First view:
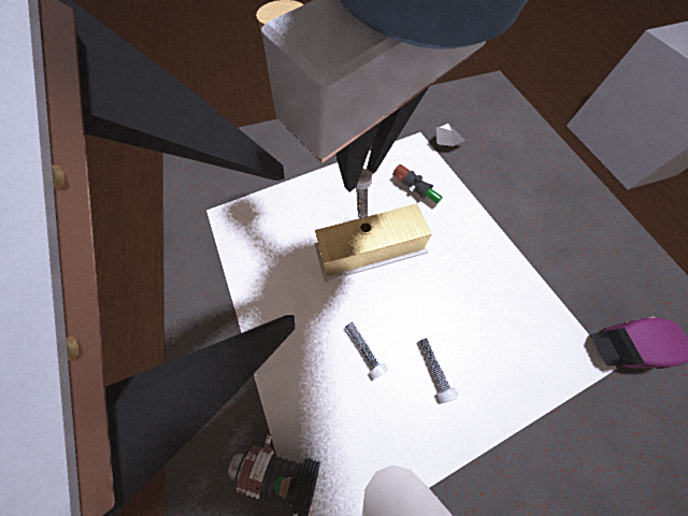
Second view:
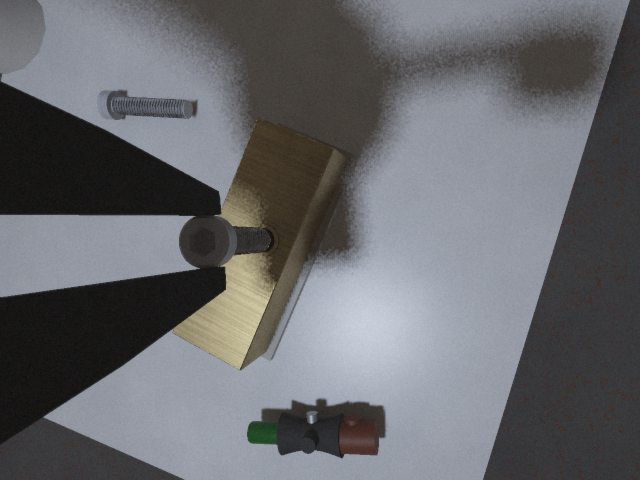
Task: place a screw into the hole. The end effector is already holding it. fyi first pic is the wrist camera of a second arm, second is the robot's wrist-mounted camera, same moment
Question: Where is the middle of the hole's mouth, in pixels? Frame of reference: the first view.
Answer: [365, 227]
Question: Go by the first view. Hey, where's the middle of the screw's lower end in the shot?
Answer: [362, 214]
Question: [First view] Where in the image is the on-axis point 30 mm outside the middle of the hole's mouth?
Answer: [367, 209]
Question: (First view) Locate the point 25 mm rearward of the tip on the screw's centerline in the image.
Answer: [362, 197]
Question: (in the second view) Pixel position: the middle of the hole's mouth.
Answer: [263, 240]
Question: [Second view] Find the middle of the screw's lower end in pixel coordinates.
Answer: [258, 240]
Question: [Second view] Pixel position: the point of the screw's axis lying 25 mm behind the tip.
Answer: [235, 240]
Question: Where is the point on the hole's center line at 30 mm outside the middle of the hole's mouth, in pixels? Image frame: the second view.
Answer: [233, 242]
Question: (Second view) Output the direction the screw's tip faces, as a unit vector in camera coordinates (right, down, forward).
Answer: [0.18, -0.01, 0.98]
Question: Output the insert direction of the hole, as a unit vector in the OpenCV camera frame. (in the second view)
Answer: [0.24, -0.02, 0.97]
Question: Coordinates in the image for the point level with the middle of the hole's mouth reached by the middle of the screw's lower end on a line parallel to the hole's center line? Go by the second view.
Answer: [273, 239]
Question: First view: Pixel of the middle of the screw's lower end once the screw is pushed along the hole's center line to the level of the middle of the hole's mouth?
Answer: [362, 224]
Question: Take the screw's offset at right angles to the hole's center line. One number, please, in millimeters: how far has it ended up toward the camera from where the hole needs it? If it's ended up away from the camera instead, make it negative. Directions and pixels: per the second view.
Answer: +4.9 mm
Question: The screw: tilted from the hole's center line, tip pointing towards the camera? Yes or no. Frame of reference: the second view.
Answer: no
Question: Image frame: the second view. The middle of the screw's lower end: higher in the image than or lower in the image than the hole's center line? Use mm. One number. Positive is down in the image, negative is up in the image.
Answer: -0.2
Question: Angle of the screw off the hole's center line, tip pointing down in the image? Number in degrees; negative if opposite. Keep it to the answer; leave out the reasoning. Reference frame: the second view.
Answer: 1
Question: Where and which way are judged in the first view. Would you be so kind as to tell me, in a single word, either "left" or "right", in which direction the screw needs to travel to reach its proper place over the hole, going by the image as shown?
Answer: right
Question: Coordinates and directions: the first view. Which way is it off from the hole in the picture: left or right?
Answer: Left
